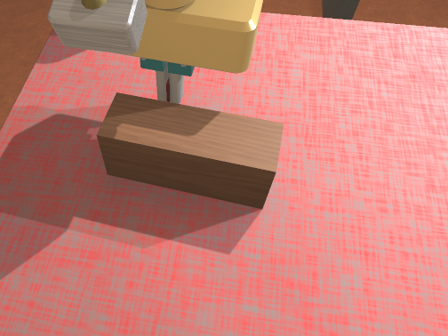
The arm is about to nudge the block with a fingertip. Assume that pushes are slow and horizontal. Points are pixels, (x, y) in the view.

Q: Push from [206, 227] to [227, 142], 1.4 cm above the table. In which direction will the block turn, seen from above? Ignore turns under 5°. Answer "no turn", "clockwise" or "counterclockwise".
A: counterclockwise
